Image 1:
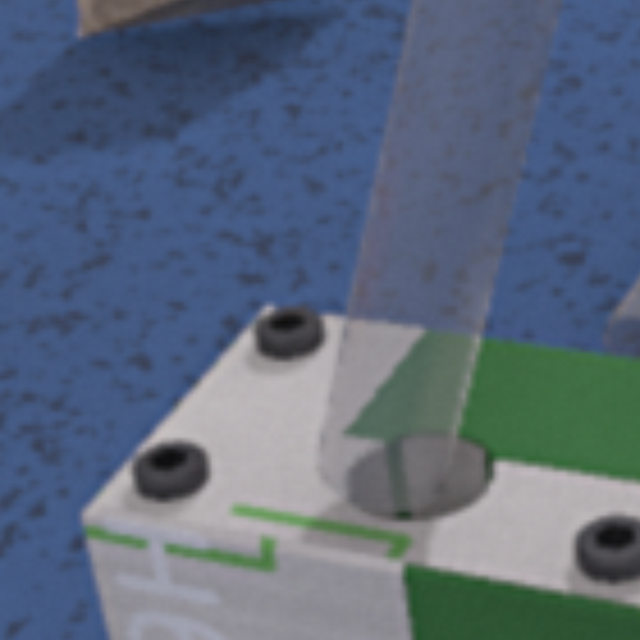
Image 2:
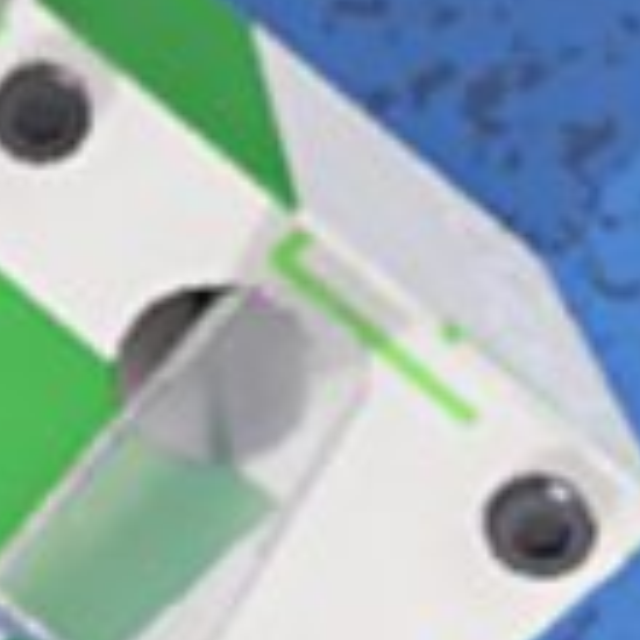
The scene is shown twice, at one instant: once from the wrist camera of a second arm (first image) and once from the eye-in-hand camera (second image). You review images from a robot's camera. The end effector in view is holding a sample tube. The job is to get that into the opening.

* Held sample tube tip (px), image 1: (377, 480)
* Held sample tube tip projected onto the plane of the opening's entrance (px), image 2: (281, 346)
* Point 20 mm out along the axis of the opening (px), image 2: (233, 530)
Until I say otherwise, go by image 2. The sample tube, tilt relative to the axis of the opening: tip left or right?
Right
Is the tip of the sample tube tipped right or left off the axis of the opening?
Right
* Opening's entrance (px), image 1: (420, 474)
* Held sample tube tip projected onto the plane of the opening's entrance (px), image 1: (381, 501)
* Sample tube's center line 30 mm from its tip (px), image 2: (124, 579)
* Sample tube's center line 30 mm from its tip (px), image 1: (458, 130)
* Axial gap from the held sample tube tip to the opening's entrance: 2 mm
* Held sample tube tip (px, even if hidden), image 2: (284, 360)
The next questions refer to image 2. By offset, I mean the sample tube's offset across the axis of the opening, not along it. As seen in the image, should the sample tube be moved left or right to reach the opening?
Left
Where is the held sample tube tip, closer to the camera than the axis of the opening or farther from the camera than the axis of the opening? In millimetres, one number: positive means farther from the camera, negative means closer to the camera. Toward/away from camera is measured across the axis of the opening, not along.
-1
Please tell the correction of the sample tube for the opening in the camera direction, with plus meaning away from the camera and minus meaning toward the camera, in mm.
+1 mm
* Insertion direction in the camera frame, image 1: [0.10, 0.85, 0.52]
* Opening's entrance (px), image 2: (213, 375)
